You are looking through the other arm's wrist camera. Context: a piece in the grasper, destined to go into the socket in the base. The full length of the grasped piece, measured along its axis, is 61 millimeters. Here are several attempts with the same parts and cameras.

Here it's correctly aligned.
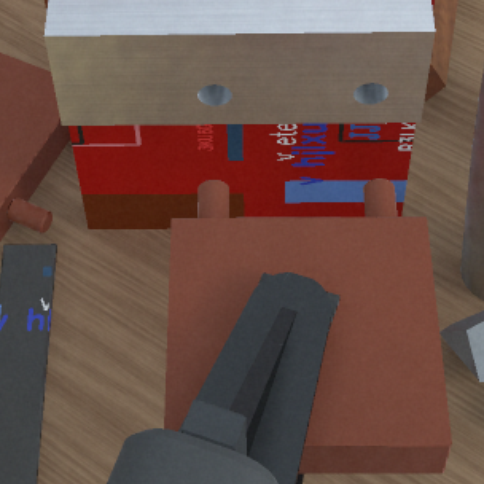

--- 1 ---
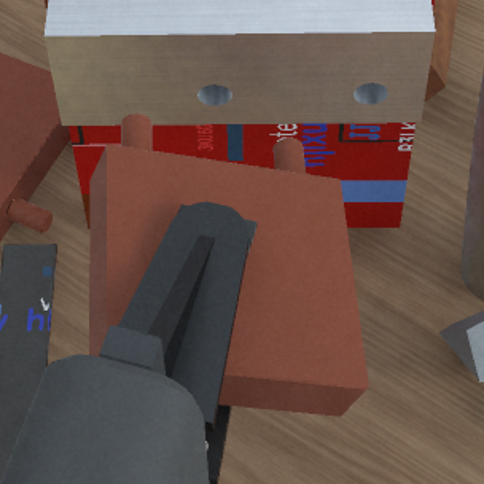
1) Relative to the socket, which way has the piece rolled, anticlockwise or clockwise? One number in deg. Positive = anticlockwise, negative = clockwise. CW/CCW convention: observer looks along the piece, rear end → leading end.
-20
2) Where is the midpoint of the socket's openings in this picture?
(292,94)
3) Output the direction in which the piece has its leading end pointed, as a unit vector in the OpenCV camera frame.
[-0.04, -0.78, 0.63]

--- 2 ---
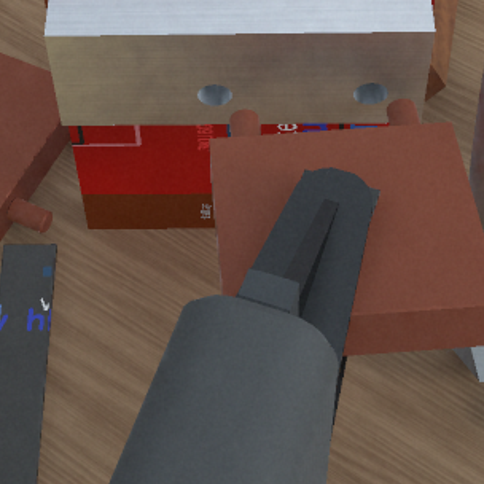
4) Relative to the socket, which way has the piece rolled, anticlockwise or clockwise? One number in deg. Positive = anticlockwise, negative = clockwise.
0
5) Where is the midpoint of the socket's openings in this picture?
(292,94)
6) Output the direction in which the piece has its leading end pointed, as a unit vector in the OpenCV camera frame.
[-0.06, -0.67, 0.74]

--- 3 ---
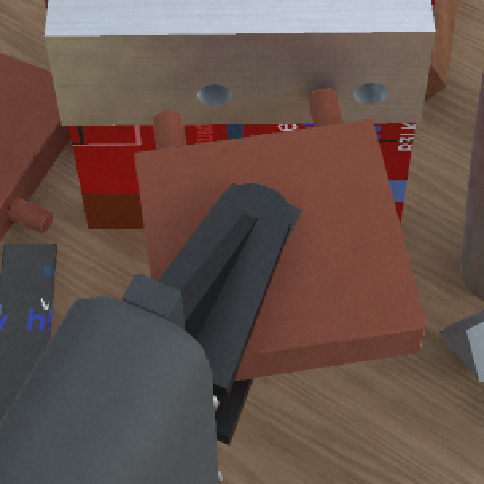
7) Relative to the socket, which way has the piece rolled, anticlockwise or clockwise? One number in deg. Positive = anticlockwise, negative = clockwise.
0
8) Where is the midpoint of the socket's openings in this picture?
(292,94)
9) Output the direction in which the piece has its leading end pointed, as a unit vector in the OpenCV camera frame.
[-0.14, -0.81, 0.56]

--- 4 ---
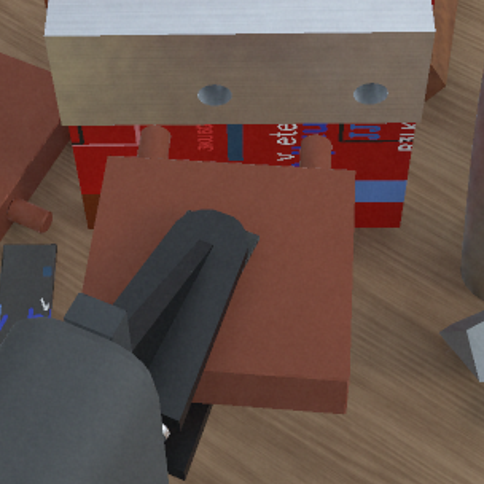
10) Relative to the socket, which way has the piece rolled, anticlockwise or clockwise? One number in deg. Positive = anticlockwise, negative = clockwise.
0
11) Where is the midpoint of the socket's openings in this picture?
(292,94)
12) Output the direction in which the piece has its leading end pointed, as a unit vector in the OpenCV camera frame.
[0.10, -0.74, 0.67]

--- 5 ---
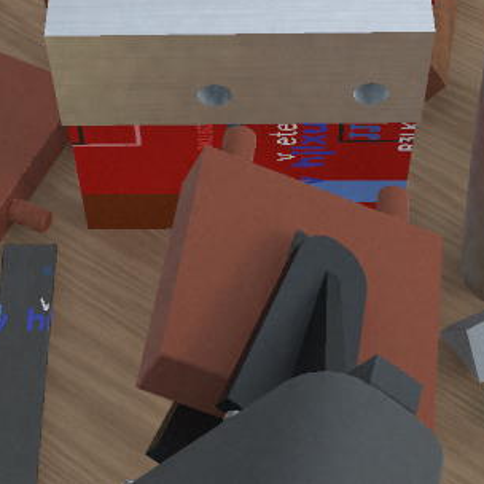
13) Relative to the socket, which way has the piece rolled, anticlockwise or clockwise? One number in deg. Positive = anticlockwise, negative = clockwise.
-23
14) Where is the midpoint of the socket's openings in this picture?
(292,94)
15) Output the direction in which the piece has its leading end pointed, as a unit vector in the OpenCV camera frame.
[0.17, -0.69, 0.70]

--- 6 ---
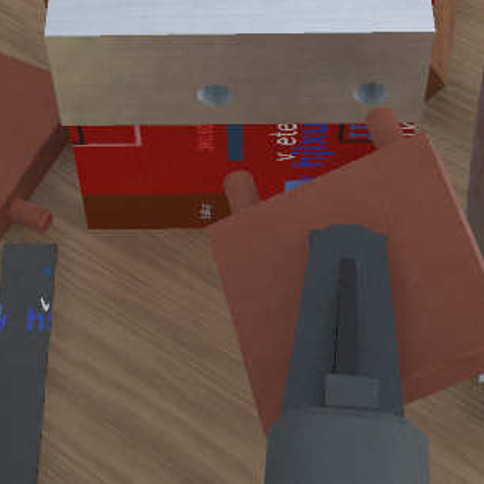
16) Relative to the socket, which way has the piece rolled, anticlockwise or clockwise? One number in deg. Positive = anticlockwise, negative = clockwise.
22
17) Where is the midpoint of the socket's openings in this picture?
(292,94)
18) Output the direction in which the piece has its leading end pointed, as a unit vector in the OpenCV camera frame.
[-0.24, -0.78, 0.58]

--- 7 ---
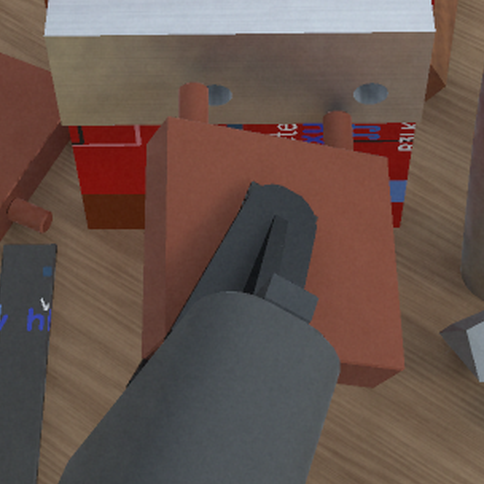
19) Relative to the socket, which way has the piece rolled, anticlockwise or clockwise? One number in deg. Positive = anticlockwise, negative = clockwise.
-24
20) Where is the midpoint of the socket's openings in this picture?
(292,94)
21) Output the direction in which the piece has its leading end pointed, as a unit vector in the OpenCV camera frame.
[0.00, -0.86, 0.52]
